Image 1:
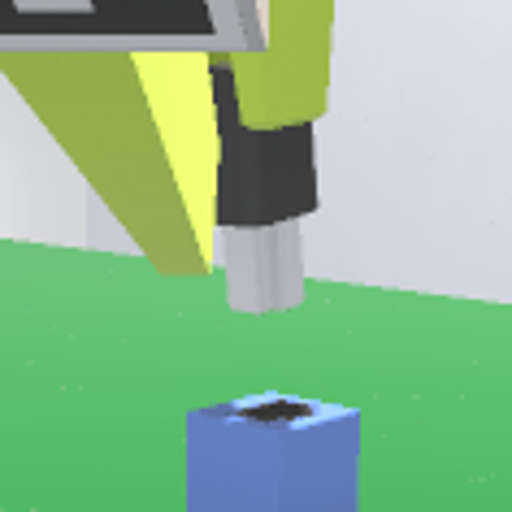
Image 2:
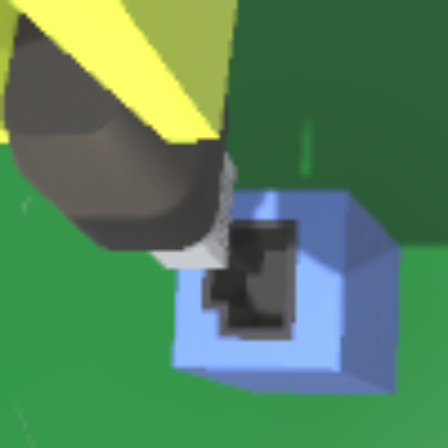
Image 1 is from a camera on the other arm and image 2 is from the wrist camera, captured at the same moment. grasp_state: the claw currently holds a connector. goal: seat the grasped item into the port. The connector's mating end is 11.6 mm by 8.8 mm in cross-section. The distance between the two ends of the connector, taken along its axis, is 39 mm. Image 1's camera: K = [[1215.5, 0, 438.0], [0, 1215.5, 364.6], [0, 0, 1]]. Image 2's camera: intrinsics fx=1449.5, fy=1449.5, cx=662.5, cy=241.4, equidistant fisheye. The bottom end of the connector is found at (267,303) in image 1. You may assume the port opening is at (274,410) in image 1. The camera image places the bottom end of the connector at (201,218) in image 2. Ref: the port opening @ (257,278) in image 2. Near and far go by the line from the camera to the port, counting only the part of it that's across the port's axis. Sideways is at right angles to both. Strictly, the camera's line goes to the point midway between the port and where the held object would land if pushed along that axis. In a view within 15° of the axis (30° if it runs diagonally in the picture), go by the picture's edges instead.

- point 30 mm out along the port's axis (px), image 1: (277,237)
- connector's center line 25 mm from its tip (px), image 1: (255,154)
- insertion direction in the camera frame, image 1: [-0.04, 0.98, 0.19]
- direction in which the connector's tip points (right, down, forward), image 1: [0.04, 0.95, 0.32]
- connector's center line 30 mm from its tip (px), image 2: (105,103)
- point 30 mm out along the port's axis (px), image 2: (179,232)
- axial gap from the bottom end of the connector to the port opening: 19.2 mm
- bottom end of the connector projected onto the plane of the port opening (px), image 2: (249,249)
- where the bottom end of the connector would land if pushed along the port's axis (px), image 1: (266,415)

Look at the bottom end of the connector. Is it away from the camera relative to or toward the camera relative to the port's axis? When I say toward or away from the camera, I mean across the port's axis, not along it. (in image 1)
toward

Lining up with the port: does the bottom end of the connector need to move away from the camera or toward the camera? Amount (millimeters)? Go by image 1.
away, 3.5 mm

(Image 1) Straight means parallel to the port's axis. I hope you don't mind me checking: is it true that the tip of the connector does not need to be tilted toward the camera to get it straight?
No

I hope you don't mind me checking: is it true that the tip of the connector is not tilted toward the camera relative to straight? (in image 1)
Yes

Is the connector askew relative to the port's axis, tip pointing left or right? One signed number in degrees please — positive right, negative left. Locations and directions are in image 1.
5

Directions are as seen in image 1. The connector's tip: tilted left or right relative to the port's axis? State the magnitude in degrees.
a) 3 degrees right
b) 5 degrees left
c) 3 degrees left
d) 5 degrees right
d

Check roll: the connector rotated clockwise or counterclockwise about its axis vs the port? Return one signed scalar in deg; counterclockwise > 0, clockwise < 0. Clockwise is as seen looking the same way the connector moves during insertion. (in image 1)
0

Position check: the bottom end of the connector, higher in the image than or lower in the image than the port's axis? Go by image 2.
higher

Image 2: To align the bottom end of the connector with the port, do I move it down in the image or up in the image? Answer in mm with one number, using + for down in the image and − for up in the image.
2.5

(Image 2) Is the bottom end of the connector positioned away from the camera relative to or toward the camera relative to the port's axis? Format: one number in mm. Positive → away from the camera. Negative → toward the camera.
2.8

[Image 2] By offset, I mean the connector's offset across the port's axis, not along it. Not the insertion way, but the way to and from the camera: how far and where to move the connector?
2.8 mm closer to the camera
